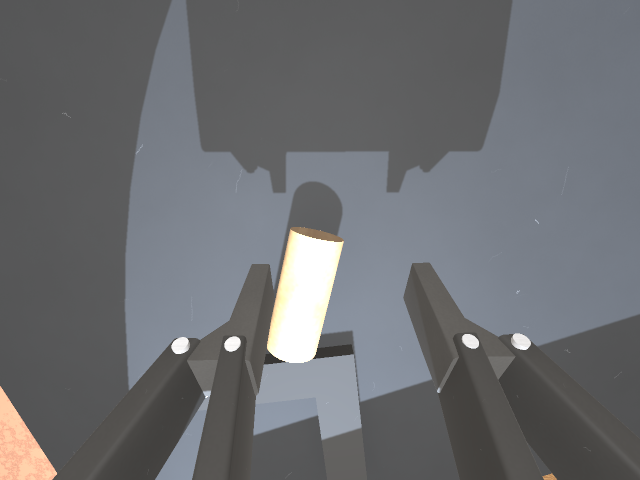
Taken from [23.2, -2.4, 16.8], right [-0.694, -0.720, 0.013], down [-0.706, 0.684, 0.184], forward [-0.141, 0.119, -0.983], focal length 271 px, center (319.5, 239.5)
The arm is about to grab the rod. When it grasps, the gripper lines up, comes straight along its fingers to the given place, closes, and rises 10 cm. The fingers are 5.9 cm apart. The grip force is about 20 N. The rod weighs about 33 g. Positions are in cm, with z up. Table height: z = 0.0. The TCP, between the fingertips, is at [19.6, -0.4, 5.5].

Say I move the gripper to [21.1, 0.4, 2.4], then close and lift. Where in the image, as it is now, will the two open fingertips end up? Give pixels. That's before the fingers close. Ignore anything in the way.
[252, 254] and [360, 253]

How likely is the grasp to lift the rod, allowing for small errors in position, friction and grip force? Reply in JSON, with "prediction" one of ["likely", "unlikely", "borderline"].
{"prediction": "borderline"}

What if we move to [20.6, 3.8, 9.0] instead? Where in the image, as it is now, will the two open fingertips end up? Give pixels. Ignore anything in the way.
[144, 384] and [326, 381]

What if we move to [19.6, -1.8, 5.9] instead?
[294, 263] and [436, 262]
